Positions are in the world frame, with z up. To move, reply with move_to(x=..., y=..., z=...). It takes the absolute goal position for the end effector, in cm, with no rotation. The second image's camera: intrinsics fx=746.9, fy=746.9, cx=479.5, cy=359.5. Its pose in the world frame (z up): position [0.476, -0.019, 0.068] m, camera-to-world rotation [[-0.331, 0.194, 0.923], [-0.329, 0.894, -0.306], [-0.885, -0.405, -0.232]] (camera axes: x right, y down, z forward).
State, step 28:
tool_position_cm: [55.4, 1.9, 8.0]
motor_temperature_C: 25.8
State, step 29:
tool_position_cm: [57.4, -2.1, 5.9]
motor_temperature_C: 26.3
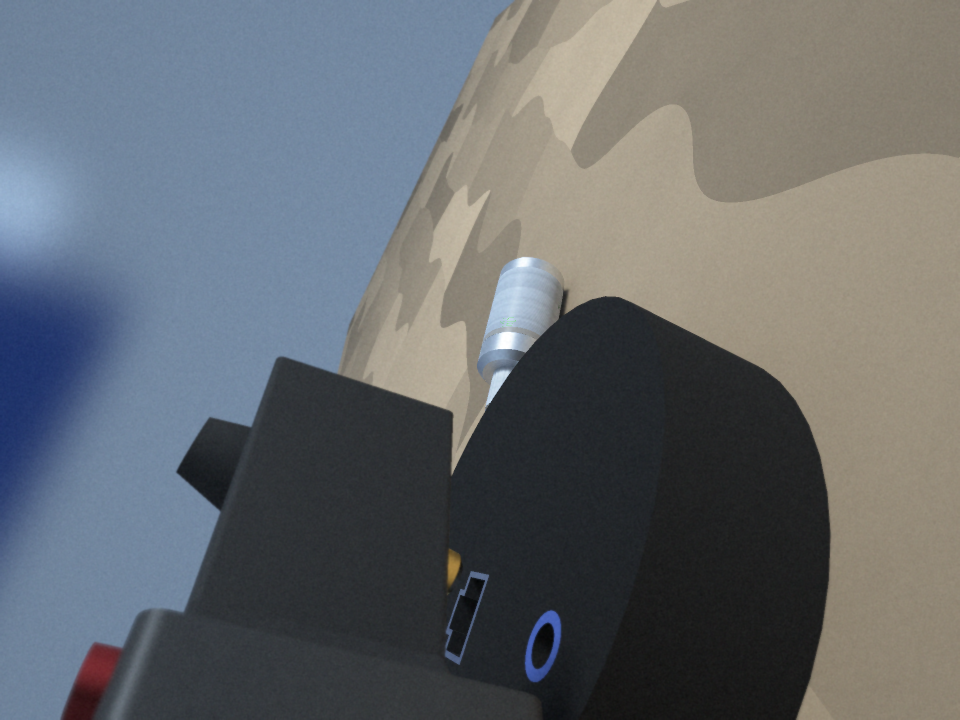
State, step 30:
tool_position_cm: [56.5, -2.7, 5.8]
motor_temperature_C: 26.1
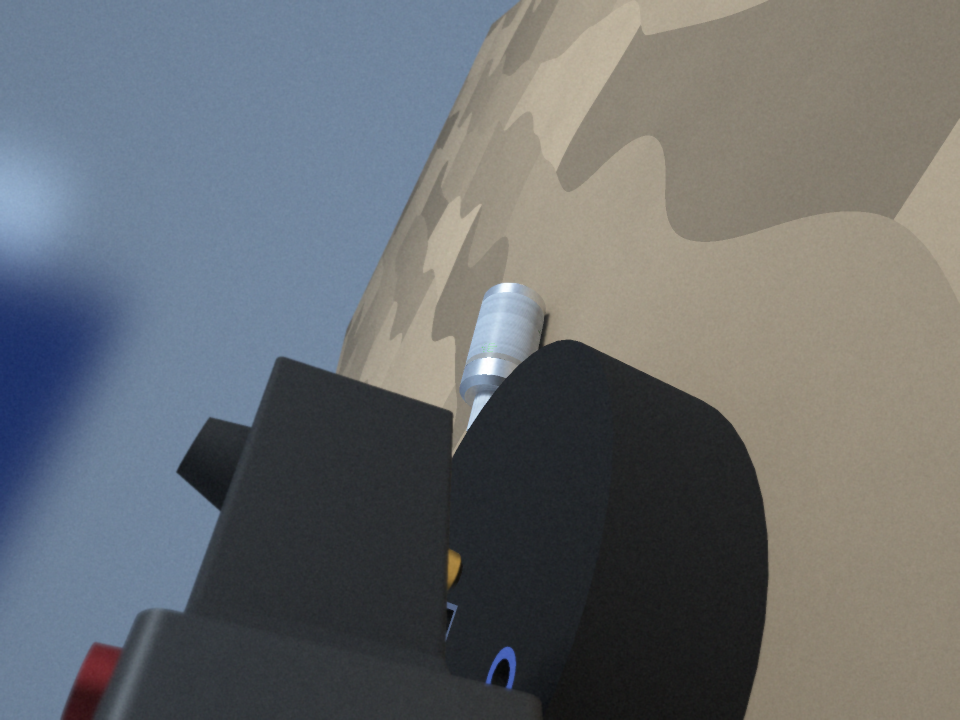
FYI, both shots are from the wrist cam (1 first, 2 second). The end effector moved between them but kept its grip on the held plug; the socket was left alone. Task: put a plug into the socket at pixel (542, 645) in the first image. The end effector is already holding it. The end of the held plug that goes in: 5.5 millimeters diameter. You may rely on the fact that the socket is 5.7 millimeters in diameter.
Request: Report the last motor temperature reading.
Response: 26.1 C
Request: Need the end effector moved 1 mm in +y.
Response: move_to(x=56.5, y=-2.6, z=5.8)
